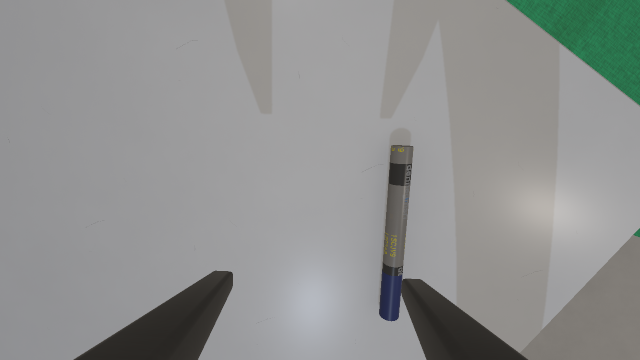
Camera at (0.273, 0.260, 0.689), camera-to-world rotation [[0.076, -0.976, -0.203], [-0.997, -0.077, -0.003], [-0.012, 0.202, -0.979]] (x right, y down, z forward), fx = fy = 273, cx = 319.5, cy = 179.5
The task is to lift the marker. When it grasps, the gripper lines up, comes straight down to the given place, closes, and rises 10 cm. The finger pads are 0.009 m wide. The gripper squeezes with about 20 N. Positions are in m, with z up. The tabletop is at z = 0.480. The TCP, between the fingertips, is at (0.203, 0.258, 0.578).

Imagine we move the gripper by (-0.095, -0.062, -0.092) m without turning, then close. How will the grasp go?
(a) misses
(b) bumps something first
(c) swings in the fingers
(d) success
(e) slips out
a

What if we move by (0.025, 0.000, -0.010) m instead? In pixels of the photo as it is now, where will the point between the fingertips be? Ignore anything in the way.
(321, 222)

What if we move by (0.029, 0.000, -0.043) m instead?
(322, 196)

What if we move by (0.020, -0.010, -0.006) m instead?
(342, 236)
